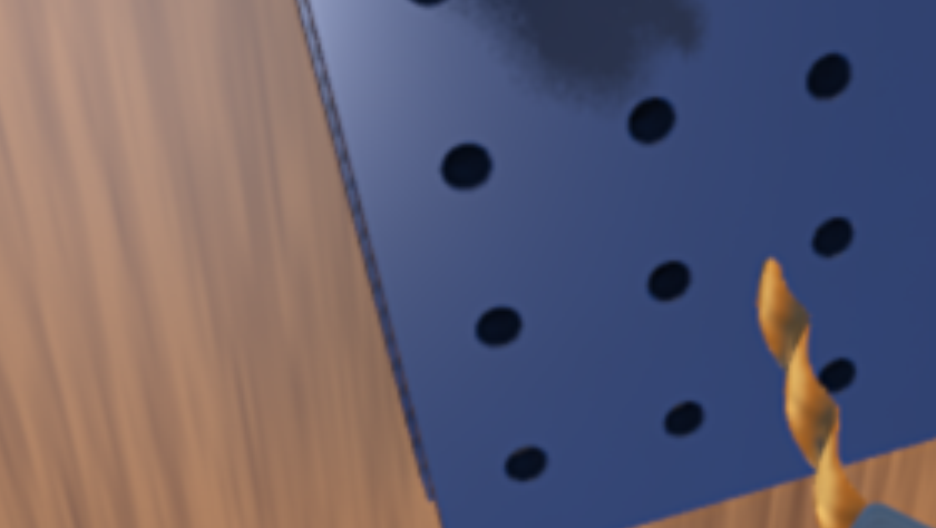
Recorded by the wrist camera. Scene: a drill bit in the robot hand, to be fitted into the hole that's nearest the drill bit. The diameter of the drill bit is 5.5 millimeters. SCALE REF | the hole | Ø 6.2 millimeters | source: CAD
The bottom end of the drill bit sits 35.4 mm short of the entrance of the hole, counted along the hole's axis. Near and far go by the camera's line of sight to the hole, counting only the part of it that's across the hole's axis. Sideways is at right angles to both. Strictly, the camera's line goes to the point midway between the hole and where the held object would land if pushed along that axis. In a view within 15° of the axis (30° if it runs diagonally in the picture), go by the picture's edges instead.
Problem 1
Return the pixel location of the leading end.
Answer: [771, 276]
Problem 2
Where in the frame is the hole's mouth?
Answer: [652, 121]
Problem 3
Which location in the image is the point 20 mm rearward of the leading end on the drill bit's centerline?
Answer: [811, 408]
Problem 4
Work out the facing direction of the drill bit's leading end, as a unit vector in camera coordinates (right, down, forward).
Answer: [-0.19, -0.81, 0.55]
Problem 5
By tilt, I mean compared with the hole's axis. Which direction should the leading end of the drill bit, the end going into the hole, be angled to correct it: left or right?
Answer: left
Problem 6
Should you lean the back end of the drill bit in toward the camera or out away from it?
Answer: toward
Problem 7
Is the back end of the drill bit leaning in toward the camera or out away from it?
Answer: away
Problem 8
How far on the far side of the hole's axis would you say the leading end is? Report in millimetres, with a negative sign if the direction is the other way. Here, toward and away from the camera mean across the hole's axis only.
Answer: 3
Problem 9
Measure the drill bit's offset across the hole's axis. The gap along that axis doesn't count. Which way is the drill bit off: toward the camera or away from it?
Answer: Away from the camera, 3 mm.
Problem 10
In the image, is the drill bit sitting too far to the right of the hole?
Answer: Yes
